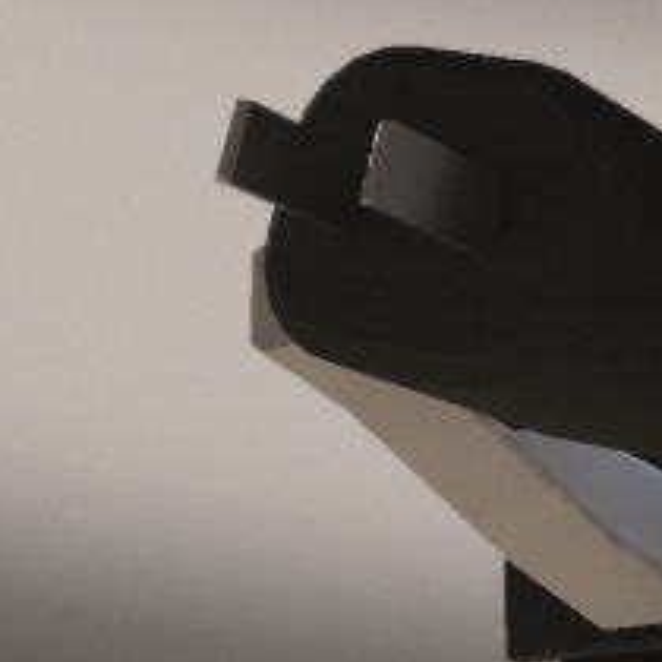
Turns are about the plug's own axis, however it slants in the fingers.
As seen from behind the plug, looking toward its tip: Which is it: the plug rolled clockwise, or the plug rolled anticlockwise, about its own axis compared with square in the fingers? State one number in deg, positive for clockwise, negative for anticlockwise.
-18
